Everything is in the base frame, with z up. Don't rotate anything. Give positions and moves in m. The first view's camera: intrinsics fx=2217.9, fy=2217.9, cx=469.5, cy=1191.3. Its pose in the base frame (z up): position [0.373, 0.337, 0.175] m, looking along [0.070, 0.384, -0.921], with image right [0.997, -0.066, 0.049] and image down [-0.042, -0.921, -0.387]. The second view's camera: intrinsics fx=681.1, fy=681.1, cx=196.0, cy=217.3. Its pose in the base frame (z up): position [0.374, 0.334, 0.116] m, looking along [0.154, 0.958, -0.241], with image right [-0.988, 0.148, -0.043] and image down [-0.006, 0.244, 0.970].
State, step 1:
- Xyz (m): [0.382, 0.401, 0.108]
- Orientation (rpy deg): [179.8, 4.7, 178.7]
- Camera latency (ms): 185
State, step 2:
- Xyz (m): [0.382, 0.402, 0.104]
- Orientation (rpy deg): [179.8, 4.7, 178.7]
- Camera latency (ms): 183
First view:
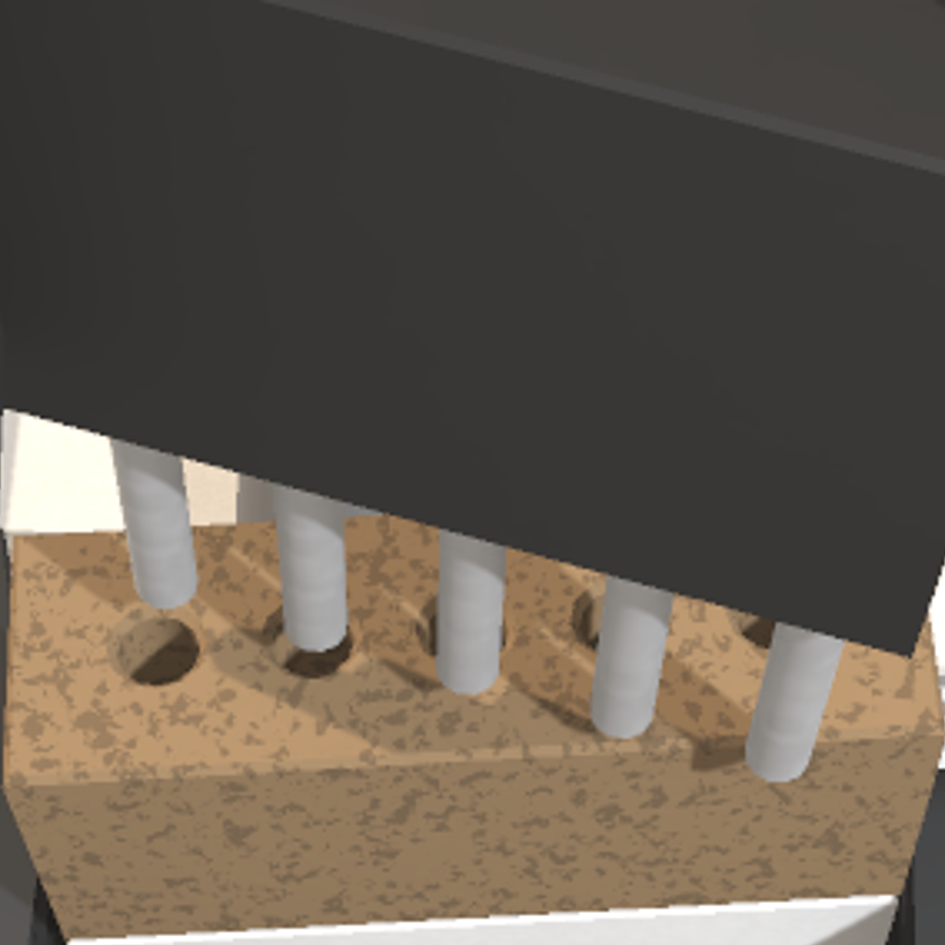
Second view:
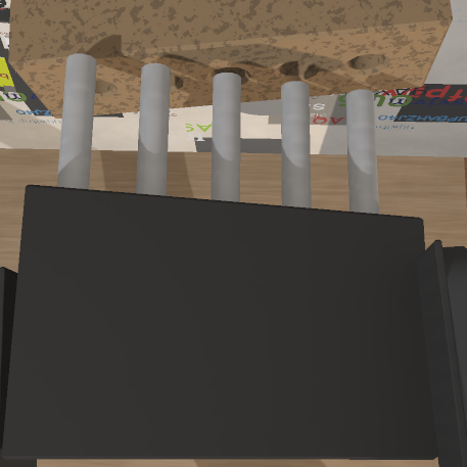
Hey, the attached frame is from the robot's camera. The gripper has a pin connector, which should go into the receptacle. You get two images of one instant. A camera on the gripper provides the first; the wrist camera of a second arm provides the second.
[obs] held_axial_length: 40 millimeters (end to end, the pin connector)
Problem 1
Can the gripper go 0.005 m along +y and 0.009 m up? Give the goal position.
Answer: [0.382, 0.407, 0.113]
